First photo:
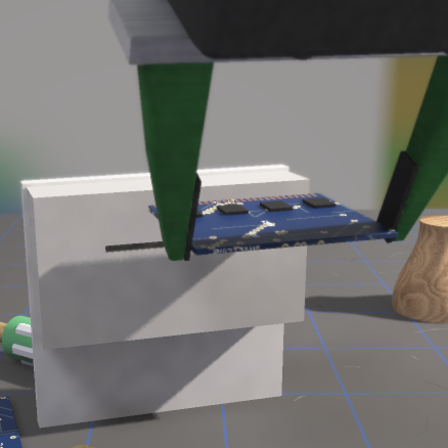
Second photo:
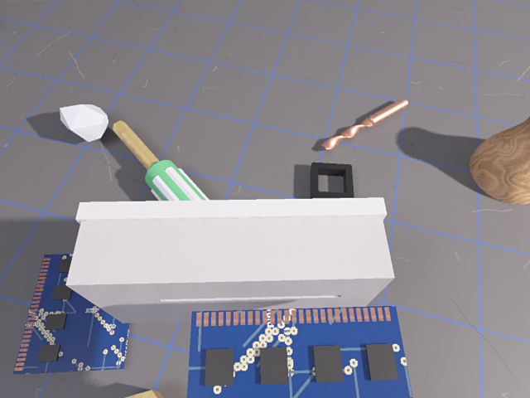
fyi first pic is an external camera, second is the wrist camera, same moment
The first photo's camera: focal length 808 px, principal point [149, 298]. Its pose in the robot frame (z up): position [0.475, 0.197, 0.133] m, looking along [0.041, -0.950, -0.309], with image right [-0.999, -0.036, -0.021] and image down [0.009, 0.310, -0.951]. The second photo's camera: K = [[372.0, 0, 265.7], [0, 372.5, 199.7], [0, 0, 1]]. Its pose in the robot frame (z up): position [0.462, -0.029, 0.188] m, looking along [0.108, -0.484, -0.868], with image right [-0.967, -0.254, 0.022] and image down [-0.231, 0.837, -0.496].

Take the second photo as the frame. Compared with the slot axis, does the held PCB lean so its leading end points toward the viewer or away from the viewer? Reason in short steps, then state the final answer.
If it were straight, the held PCB would be seen about 77° from end-on
It's seen about 79° from end-on
Its rear end leans 79 - 77 = 2° away from the viewer, so its leading end points toward the viewer
=> Toward
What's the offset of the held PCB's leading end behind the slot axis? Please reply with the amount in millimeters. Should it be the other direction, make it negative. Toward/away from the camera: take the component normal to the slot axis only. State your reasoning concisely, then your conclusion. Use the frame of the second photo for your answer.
The second photo: leading end at [294, 309], slot at [251, 298]
The first photo: leading end at [235, 201], slot at [192, 242]
Let g be the gap along the axis, d the offset away from the second photo's camera, and s the offset to the right in the second photo
s ≈ 12.7 mm
In the second photo it looks 3.1 mm out along the axis: 0.97 g + 0.26 d - 0.01 s = 3.1
In the first photo it looks -18.4 mm across the axis (down is positive): 0.73 d - 0.68 s = -18.4
Solving: g = 6.9 mm, d = -13.4 mm
=> -13.4
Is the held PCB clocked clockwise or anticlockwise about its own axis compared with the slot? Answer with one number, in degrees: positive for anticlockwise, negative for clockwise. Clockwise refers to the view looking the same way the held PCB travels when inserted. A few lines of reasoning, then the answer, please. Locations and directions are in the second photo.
Across its leading end, its midline runs from [195, 311] to [391, 306]
Matched to the slot, that would run from [195, 311] to [391, 306]
So it's rolled about 0°
=> 0
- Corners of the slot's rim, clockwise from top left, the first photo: [105, 245], [274, 231], [274, 239], [105, 253]
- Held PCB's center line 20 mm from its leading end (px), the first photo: [259, 216]
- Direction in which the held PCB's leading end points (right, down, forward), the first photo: [-0.25, -0.33, 0.91]
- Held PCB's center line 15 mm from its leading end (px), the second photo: [298, 367]
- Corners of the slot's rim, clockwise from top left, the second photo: [160, 299], [341, 295], [339, 297], [161, 301]
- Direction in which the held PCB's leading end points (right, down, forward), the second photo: [-0.03, -0.89, 0.46]
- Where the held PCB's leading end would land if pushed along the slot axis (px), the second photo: [292, 284]
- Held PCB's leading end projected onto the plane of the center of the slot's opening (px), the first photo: [228, 197]
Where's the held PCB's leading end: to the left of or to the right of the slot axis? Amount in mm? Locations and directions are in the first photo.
11.8 mm right
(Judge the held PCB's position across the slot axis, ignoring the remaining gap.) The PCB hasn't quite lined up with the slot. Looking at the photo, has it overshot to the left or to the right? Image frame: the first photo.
It has overshot to the right.
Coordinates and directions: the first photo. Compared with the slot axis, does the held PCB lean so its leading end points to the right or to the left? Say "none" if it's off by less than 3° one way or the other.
none
